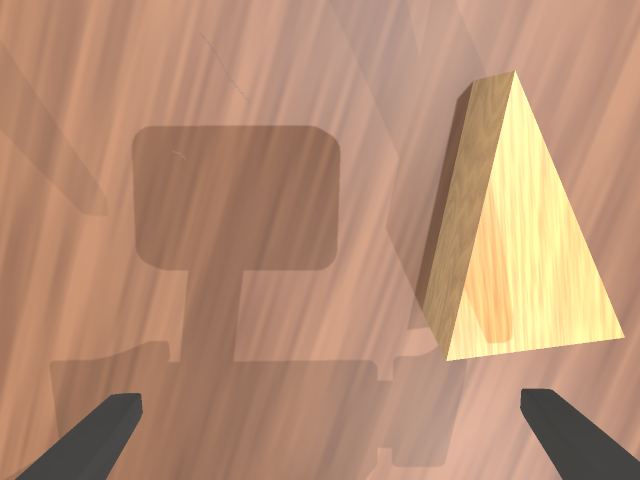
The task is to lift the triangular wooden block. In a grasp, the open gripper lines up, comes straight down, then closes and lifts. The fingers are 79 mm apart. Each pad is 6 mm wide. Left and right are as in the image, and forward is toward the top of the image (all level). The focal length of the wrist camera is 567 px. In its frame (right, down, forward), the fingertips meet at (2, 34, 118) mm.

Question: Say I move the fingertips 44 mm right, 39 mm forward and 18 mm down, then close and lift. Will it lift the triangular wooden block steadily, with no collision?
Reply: Yes

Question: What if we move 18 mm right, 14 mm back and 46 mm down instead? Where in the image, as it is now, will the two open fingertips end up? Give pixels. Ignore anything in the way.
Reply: (254, 368) and (524, 364)

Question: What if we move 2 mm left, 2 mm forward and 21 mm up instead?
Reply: (92, 451) and (552, 446)
